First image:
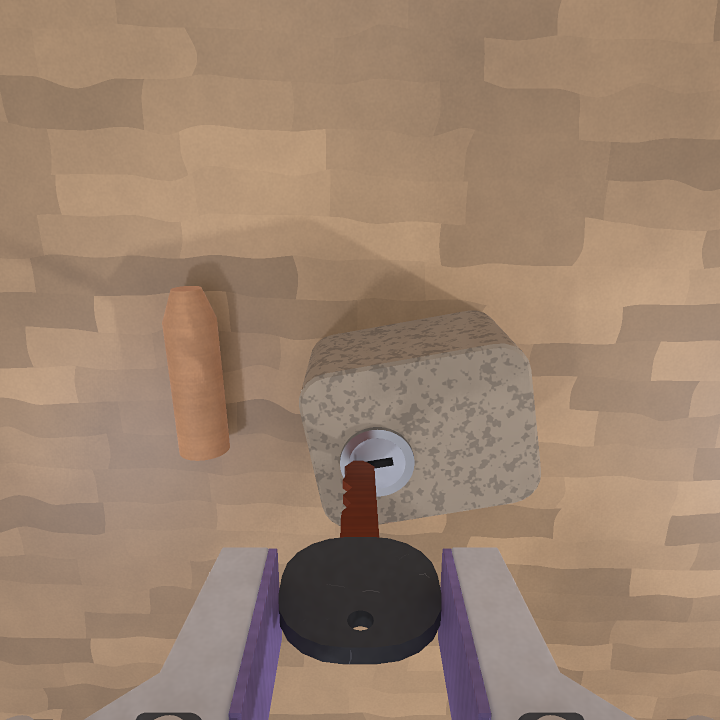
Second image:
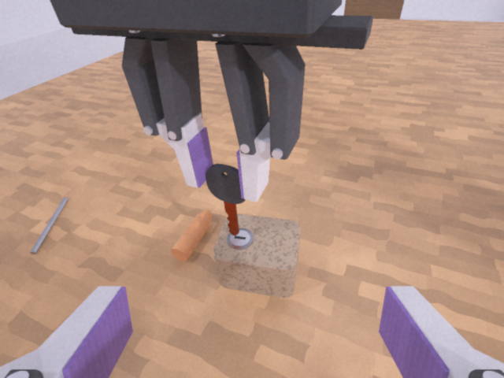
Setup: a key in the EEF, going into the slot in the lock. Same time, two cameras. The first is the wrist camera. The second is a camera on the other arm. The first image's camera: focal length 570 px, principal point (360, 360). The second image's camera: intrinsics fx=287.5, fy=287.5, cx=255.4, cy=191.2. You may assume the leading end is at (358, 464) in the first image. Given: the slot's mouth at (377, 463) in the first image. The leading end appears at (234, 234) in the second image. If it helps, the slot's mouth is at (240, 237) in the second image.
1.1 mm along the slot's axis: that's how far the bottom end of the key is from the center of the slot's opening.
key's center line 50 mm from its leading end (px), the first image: (360, 621)
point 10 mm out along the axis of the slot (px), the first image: (378, 485)
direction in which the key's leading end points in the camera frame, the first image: [-0.01, -0.31, 0.95]
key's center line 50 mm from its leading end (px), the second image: (225, 175)
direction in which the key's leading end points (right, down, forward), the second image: [0.04, 0.75, 0.66]
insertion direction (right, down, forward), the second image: [0.05, 0.75, 0.65]
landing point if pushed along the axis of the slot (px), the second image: (234, 235)
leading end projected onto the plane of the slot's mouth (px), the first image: (358, 462)
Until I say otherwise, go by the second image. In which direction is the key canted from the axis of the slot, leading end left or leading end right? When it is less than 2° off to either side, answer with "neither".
neither
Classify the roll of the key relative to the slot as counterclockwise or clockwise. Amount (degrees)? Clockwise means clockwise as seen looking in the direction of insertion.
clockwise, 10°
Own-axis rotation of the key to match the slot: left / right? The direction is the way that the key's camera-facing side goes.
right
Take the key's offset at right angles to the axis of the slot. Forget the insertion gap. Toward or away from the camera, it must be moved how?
Toward the camera
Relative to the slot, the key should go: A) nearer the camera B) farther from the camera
A
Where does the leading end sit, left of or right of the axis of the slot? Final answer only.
left
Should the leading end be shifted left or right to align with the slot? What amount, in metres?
right, 0.004 m
